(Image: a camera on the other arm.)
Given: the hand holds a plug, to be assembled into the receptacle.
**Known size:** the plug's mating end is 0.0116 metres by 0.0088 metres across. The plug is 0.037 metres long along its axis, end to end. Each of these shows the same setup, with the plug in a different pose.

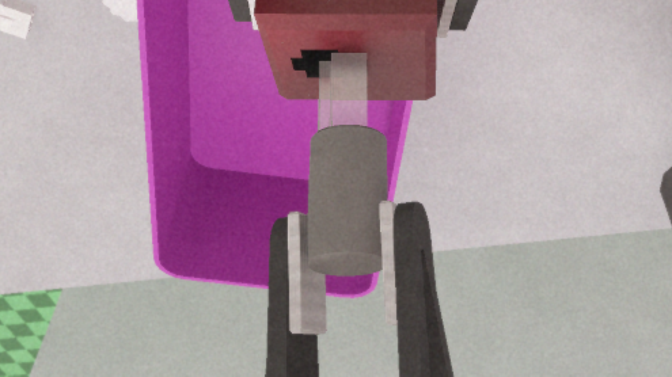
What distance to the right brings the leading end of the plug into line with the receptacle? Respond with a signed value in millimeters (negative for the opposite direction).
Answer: -5.2

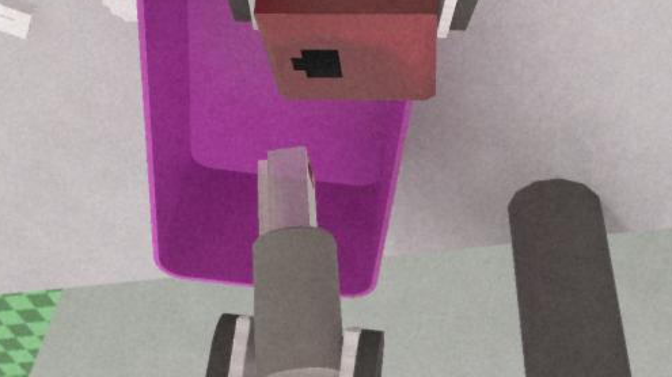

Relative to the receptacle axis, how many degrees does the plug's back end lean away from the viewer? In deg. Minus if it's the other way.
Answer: -5.7

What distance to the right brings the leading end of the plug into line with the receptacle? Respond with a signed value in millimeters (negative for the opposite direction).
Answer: +4.2

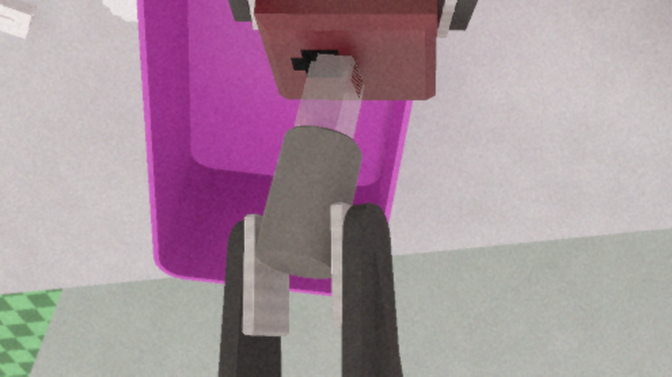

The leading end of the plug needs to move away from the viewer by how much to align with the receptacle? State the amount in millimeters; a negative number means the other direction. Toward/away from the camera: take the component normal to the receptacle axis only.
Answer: +0.6

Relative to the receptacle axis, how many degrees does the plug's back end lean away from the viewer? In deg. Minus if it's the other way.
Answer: +1.0

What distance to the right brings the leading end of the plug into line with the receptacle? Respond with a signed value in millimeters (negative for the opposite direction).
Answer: -3.9

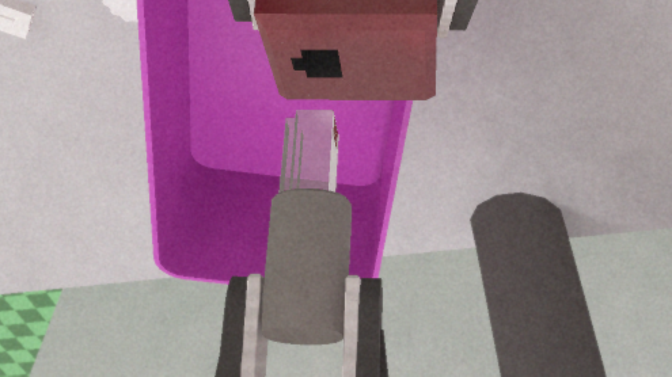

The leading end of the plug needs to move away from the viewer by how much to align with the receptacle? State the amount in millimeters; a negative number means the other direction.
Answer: 0.0

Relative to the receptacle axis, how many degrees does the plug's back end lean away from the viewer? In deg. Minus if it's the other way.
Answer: 0.0

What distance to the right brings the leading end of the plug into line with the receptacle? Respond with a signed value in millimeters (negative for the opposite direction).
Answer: 0.0

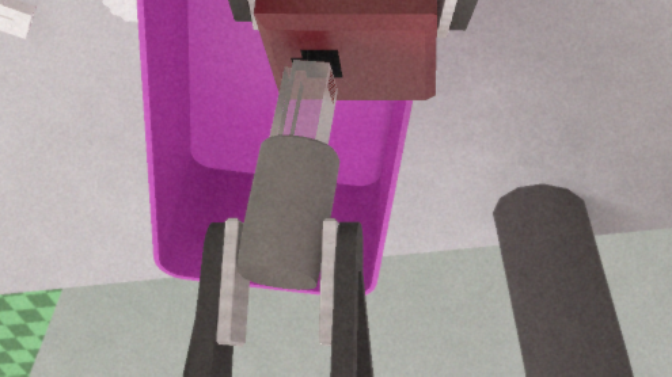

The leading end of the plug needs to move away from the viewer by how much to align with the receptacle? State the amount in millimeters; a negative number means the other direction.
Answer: +2.4

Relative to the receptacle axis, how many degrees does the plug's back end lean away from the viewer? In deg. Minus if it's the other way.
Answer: +1.5

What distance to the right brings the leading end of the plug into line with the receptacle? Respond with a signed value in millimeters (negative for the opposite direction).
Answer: +0.9

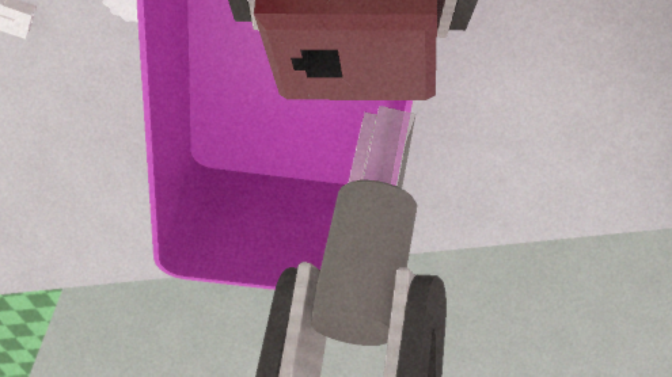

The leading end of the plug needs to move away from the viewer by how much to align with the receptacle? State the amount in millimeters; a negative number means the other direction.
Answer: +1.4

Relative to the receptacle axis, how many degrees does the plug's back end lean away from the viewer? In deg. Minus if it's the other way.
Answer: -6.1

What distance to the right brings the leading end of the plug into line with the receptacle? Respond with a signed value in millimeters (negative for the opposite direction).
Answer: -13.5

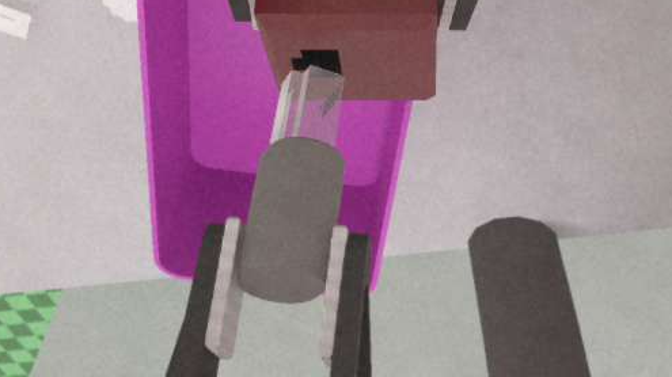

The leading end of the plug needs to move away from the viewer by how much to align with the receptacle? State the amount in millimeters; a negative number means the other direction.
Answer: +5.1

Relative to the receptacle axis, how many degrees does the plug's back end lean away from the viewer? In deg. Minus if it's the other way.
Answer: -7.7

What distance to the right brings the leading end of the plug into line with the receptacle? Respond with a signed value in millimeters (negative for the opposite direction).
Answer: +0.9

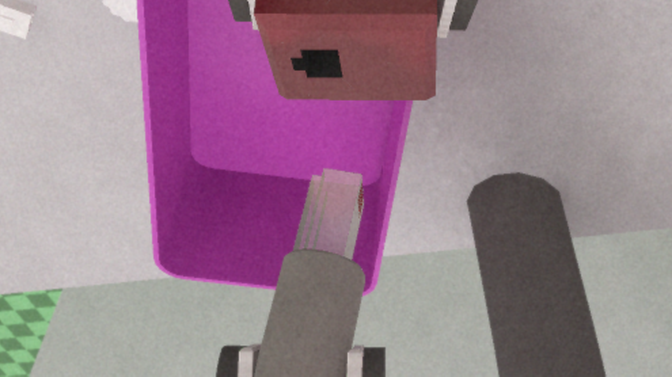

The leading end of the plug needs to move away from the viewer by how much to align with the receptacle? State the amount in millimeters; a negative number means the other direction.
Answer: +0.6

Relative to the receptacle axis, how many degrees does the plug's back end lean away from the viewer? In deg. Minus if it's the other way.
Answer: -5.4

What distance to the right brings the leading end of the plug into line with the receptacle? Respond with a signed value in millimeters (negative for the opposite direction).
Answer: -5.4
